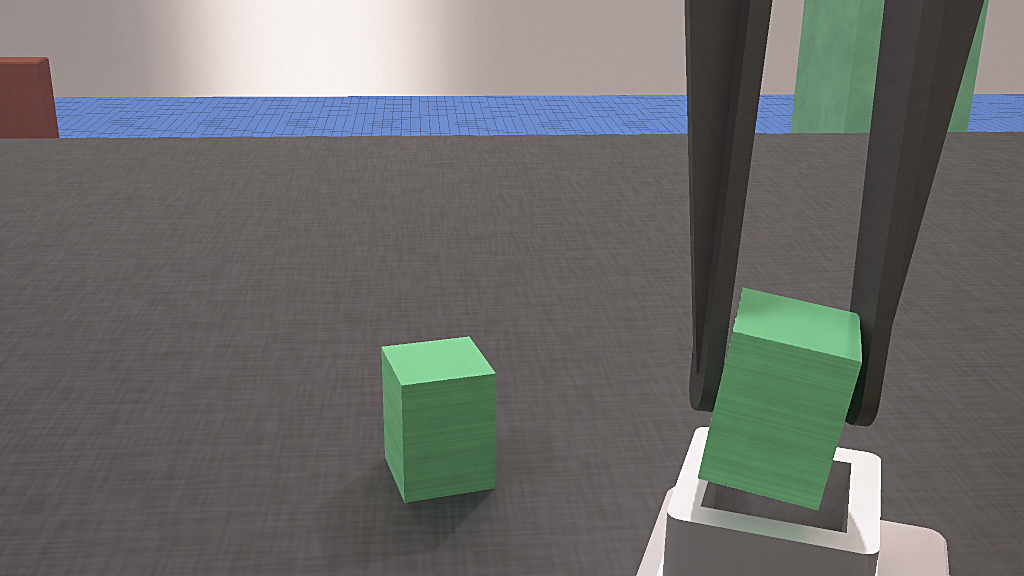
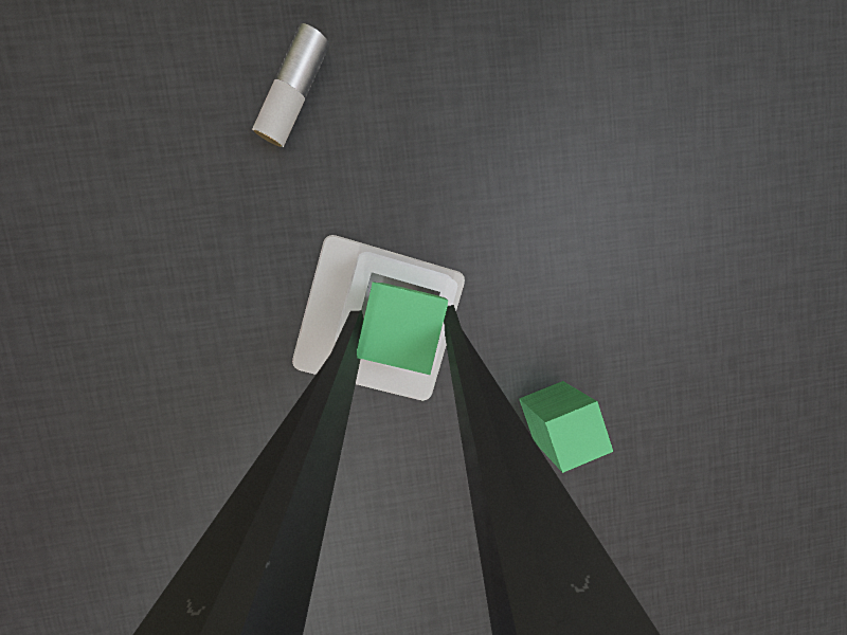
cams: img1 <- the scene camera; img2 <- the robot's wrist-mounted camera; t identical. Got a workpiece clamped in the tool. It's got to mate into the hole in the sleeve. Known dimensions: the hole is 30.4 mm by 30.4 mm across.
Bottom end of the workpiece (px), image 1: (760, 464)
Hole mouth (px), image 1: (778, 483)
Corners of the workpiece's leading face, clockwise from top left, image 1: (709, 423), (819, 451), (818, 510), (697, 478)
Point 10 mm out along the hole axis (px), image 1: (783, 444)
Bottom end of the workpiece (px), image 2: (407, 320)
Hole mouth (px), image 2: (396, 316)
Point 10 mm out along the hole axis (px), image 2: (397, 319)
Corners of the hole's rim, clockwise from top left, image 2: (371, 272), (440, 291), (421, 359), (352, 341)
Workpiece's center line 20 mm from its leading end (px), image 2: (404, 324)
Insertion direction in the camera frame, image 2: [-0.11, -0.11, 0.99]
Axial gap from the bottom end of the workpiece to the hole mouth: 4.1 mm
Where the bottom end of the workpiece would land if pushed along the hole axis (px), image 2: (406, 319)
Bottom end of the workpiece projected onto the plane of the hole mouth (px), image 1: (759, 480)

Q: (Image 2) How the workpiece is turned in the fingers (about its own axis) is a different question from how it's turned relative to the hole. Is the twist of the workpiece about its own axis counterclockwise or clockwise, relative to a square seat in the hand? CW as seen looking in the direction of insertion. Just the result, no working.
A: Clockwise

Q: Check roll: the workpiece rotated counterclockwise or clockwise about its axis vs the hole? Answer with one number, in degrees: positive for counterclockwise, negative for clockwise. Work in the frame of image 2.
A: 2.6

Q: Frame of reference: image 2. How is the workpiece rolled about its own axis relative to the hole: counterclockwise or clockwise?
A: Counterclockwise

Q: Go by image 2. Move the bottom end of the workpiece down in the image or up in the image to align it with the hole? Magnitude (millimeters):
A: 1.1 mm up

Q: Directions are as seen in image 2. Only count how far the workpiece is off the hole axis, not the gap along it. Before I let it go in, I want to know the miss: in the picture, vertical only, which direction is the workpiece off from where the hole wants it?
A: Down

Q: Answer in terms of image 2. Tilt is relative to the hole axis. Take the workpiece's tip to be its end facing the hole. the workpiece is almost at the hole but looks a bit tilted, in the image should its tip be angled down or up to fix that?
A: its tip should be angled up.

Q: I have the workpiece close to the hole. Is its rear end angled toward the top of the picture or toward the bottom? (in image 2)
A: Top

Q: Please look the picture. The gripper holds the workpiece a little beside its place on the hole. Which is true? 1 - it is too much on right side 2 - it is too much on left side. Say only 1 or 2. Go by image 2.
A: 1

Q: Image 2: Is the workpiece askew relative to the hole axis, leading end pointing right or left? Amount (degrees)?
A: 7.1 deg right

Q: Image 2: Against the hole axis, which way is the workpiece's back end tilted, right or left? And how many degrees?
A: 7.1 deg left
